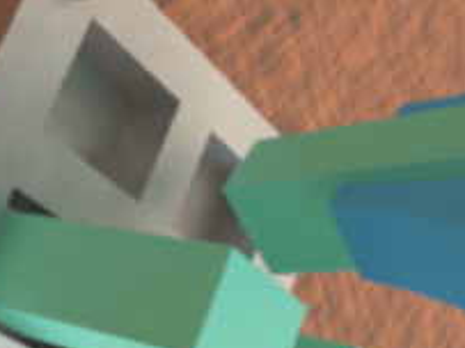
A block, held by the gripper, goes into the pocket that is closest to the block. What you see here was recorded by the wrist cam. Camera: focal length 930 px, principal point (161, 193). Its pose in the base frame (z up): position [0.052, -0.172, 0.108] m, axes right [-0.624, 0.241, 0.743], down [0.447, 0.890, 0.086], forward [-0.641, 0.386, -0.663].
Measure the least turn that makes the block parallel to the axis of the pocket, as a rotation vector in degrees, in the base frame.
[-10, 5, 0]
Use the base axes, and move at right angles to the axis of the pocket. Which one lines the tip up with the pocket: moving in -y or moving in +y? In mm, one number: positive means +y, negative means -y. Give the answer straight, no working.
3
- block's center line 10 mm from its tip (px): (322, 200)
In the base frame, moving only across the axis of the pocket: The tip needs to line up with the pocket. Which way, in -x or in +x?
-x
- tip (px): (262, 207)
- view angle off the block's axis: 55 degrees
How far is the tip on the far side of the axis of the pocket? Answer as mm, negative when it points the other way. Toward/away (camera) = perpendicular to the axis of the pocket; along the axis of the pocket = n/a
-3
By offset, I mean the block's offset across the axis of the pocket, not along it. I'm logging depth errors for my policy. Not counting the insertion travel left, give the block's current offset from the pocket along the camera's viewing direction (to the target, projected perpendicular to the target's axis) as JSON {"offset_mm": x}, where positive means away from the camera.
{"offset_mm": -3}
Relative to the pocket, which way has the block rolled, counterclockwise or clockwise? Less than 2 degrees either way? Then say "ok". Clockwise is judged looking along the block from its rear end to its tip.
clockwise
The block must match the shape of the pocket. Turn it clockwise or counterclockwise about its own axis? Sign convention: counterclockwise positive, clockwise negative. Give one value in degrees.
25
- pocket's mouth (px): (228, 209)
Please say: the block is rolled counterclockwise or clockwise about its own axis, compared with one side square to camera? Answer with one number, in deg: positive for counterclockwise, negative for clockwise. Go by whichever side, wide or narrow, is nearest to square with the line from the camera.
35
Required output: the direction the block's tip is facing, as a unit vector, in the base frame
[0.08, 0.16, -0.98]
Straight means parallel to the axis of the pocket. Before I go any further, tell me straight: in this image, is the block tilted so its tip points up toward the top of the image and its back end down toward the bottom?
No
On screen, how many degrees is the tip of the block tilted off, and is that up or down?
11°, down
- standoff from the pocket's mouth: 9 mm
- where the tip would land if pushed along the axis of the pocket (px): (215, 201)
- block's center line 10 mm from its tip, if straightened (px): (322, 214)
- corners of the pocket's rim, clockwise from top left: (211, 130), (277, 193), (244, 284), (171, 228)
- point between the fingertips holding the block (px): (377, 189)
